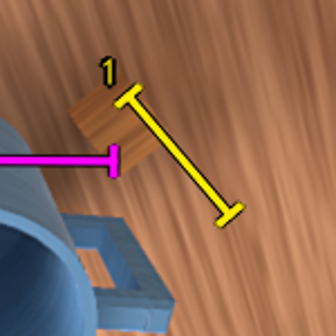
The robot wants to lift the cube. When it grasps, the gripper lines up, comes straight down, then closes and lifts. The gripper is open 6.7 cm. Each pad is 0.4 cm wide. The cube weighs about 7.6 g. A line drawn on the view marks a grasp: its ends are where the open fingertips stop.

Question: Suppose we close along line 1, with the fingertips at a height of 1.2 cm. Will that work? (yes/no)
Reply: no
